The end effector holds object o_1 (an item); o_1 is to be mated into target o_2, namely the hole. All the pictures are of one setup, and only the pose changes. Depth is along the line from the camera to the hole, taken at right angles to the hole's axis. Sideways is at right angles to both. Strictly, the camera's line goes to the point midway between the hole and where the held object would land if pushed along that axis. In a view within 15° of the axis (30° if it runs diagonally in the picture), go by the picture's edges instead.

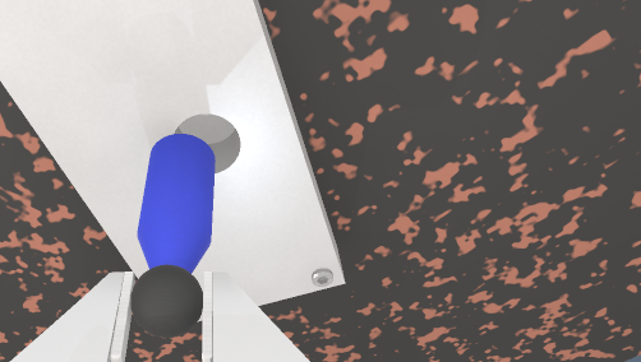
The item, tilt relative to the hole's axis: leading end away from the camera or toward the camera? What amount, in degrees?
Toward, 7 deg
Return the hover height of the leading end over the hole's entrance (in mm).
3.2 mm

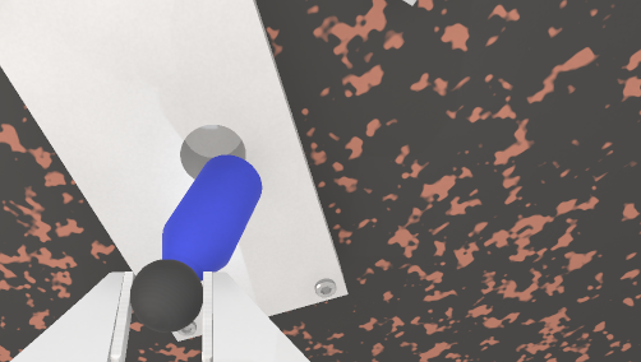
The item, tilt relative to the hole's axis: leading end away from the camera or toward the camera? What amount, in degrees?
Toward, 1 deg
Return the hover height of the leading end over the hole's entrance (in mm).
7.4 mm

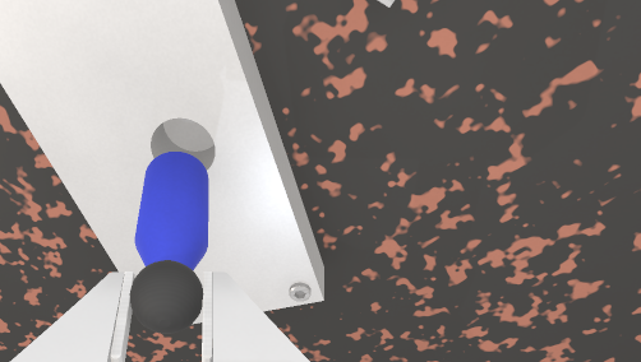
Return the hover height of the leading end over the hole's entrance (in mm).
7.1 mm

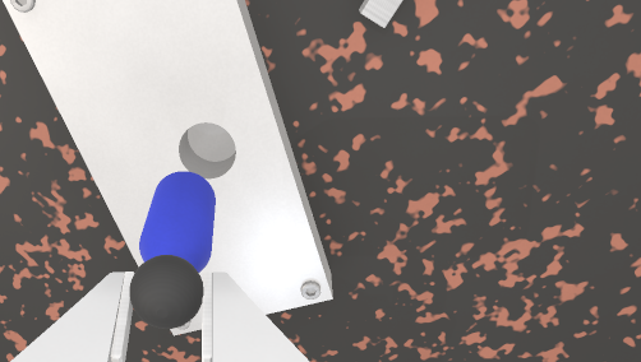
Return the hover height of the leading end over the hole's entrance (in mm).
23.4 mm

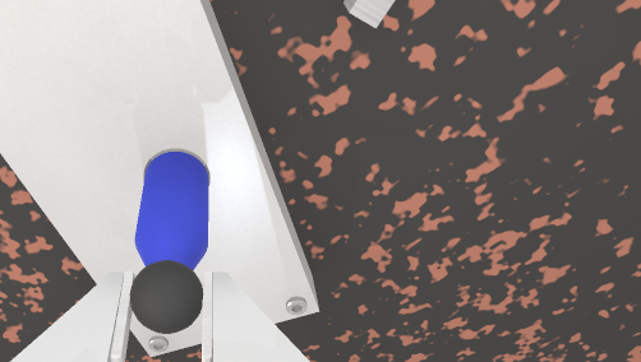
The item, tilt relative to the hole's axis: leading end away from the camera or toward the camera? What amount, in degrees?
0 deg
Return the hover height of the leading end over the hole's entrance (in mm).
0.1 mm

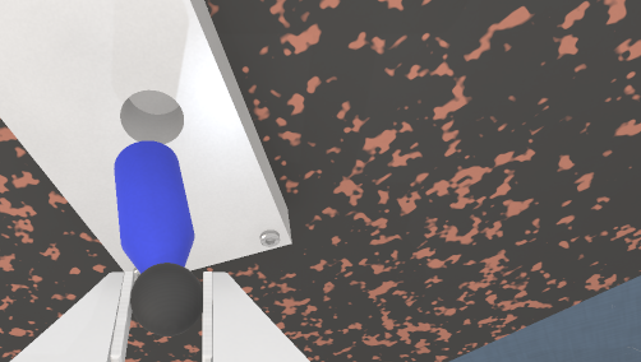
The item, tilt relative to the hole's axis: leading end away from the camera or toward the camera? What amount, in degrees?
Away, 4 deg
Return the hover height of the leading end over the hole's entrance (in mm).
16.8 mm

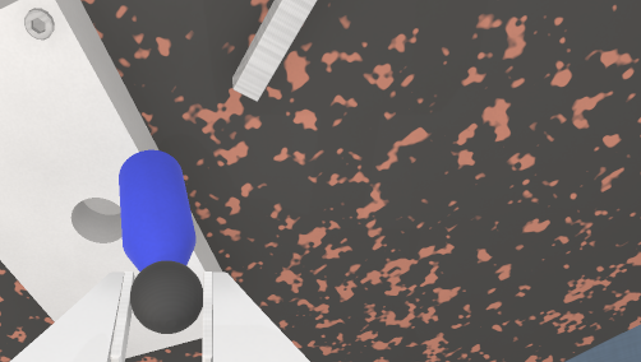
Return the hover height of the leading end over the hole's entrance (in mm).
12.8 mm

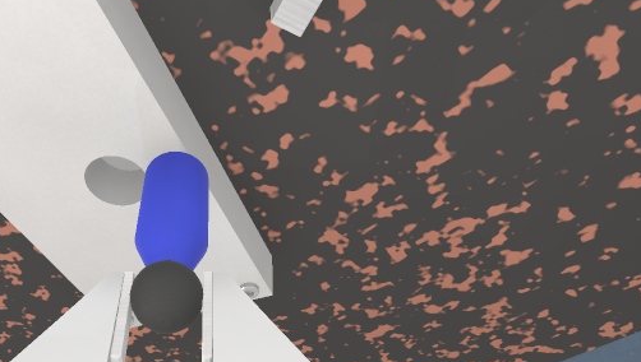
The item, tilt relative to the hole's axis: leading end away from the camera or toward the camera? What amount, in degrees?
Away, 9 deg
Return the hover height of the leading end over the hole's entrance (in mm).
2.5 mm
